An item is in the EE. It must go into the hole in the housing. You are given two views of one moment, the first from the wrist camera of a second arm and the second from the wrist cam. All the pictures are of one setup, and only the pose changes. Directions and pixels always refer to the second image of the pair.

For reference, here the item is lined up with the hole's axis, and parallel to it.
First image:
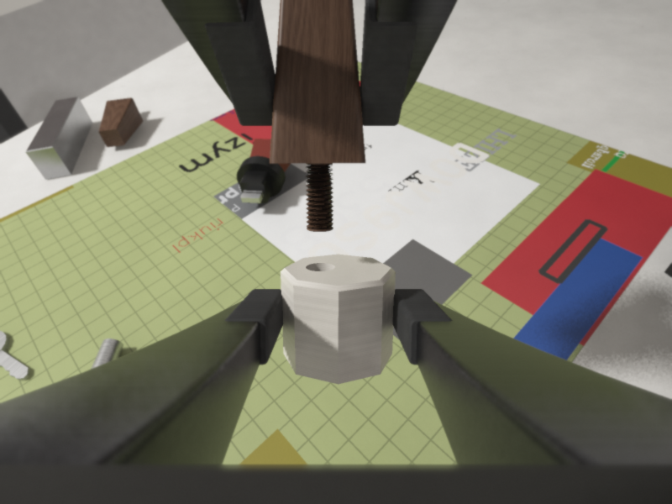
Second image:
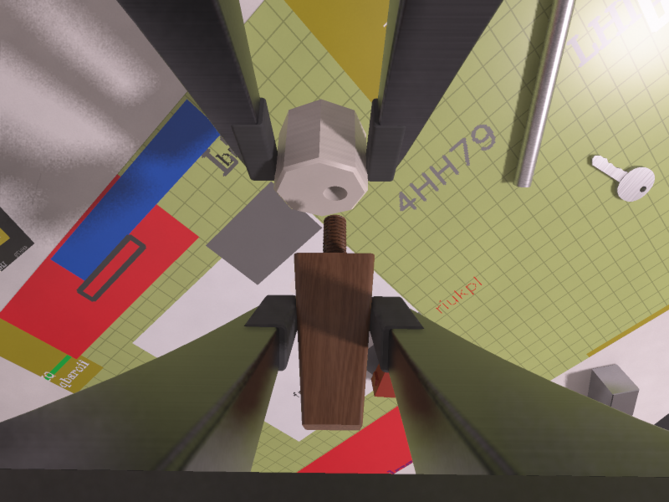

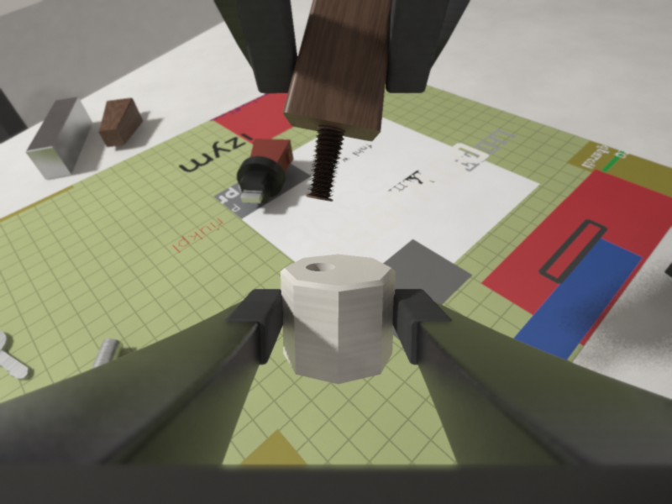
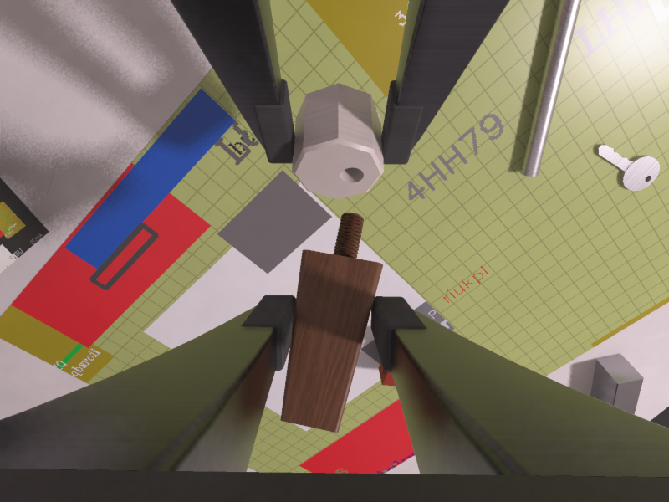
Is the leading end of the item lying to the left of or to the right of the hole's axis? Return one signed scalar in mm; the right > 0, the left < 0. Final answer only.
0

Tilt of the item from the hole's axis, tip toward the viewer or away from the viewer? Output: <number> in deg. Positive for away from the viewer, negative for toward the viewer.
-5

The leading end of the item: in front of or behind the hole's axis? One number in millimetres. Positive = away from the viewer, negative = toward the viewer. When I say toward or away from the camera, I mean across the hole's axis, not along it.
-3
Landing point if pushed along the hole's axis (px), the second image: (352, 169)

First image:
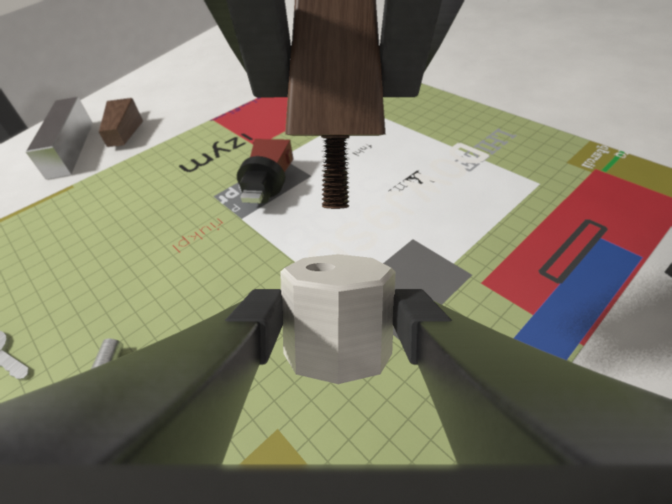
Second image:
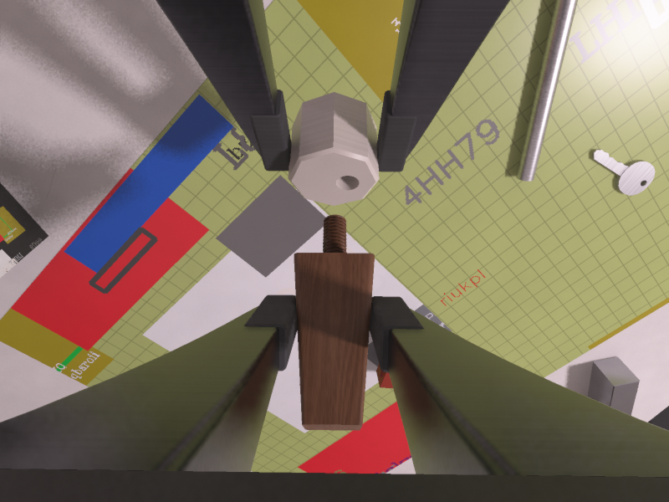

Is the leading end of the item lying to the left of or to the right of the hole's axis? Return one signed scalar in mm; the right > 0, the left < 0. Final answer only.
-4

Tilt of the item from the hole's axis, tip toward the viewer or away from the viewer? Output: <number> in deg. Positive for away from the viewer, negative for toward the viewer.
0

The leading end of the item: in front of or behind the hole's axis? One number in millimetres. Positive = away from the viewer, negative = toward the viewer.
-3
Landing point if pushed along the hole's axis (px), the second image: (335, 178)

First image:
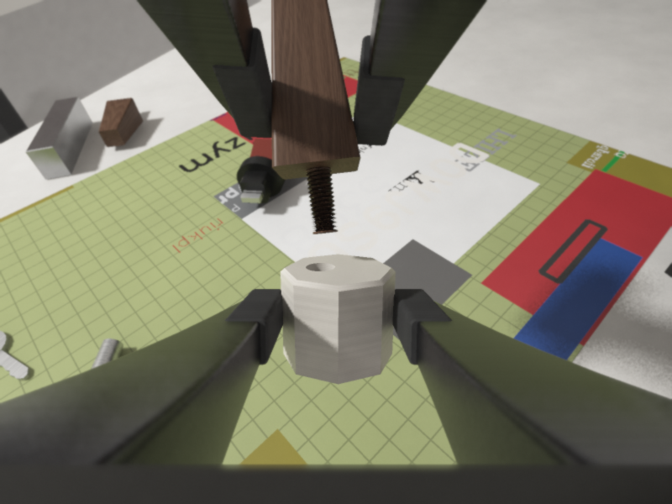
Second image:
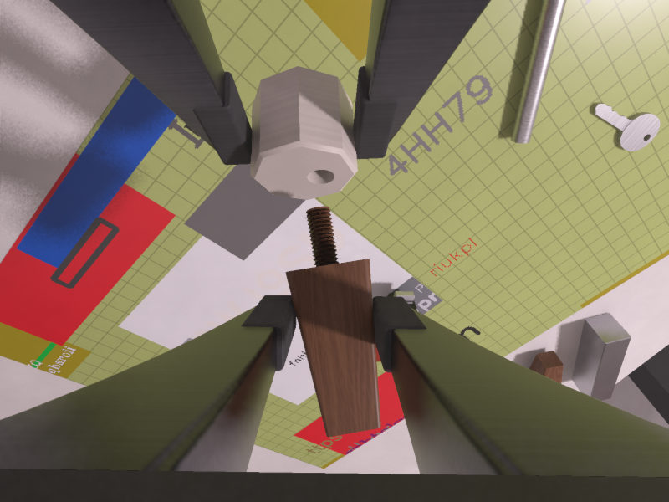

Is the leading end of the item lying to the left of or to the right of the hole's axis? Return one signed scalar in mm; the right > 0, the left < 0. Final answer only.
-1

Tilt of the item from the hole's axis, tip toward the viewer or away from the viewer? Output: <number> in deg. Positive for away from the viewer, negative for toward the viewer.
-13

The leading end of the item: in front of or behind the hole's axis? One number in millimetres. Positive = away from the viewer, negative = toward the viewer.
+4
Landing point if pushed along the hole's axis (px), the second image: (316, 183)

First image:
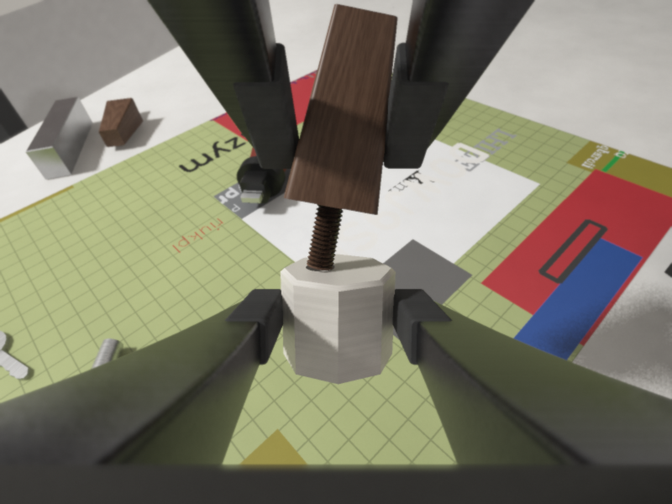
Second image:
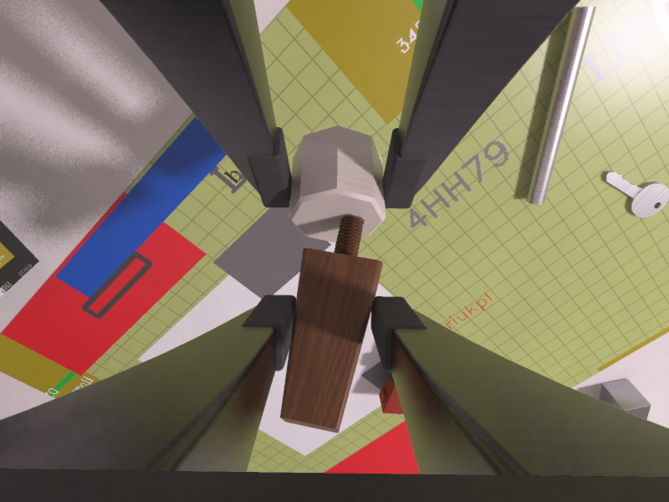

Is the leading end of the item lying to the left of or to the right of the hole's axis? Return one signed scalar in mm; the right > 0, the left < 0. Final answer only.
0

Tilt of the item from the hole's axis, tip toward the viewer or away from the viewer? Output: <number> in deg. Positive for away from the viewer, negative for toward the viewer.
-1

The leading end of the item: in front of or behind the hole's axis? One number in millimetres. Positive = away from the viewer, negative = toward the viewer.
-2
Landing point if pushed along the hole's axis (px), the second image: (352, 218)

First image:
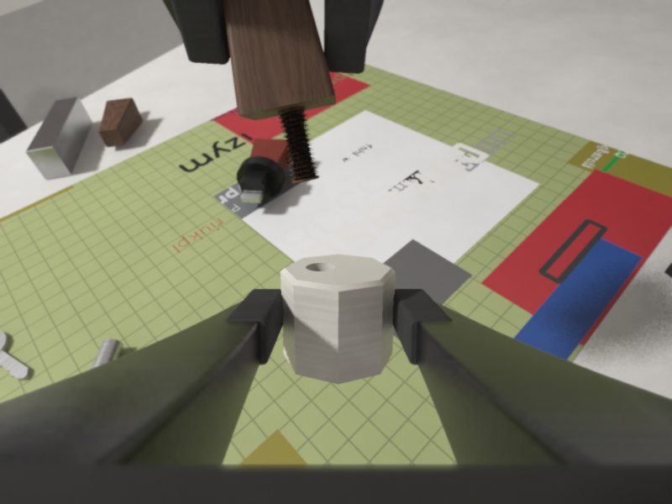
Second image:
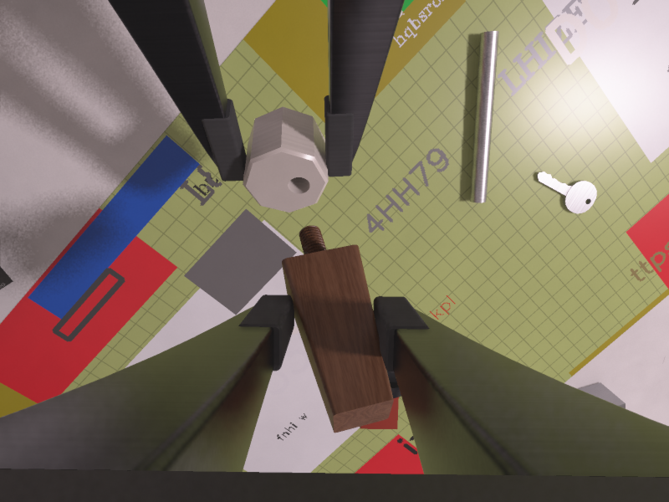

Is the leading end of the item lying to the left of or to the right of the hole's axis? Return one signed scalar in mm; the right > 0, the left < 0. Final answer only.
+4

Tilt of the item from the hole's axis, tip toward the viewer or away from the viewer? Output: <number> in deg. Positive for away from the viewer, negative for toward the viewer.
+1

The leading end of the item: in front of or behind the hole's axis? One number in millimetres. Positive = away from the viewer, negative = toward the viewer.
-1
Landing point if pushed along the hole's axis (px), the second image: (308, 184)
